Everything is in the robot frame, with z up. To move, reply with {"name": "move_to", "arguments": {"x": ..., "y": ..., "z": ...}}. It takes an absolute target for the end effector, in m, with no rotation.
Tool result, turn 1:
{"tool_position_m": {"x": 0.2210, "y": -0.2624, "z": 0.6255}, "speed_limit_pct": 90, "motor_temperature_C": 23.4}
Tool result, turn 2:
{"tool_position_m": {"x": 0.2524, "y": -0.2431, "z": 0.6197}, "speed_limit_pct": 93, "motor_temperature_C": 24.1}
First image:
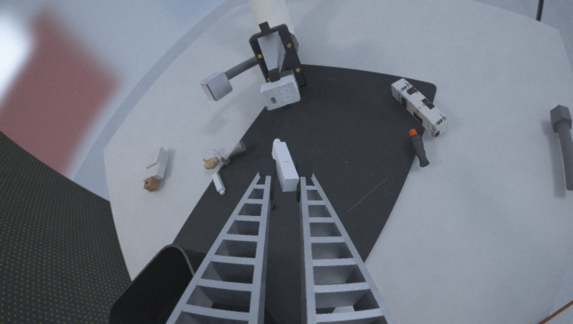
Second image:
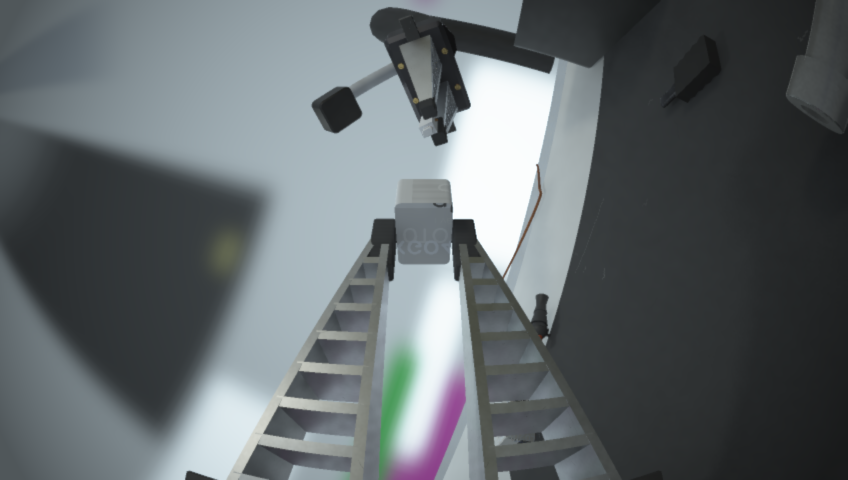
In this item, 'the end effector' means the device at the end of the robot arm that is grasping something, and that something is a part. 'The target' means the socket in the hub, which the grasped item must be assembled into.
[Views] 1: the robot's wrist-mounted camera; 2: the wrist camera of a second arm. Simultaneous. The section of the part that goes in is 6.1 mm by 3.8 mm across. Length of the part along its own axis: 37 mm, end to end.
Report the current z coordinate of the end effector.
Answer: 0.6197

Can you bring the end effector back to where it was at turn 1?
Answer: {"name": "move_to", "arguments": {"x": 0.2210, "y": -0.2624, "z": 0.6255}}

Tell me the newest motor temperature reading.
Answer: 24.1 C
